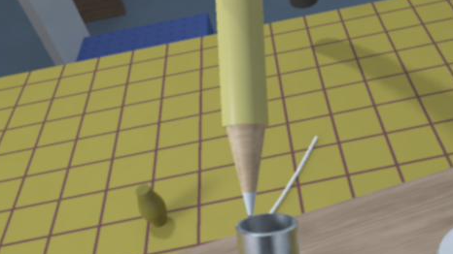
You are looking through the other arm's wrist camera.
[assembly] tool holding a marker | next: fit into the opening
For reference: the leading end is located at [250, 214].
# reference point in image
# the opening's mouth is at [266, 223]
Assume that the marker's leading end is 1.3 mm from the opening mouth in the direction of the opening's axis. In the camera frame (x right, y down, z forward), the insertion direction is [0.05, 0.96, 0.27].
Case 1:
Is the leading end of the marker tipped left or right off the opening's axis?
left
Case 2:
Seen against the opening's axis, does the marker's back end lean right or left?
right
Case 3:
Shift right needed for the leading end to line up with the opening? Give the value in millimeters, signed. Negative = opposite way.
+5
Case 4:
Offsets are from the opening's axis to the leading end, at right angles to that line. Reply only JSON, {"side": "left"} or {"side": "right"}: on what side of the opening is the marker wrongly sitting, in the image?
{"side": "left"}
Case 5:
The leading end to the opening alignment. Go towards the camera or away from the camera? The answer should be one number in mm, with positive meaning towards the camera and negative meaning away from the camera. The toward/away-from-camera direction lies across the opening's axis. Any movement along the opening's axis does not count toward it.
+5
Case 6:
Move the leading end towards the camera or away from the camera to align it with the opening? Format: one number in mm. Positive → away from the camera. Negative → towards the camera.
-5
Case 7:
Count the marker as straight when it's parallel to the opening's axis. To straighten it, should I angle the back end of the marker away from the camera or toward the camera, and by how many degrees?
Toward the camera, 16.3 degrees
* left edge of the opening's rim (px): [239, 225]
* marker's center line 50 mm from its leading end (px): [241, 48]
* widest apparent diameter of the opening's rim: 54 px
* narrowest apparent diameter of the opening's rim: 18 px
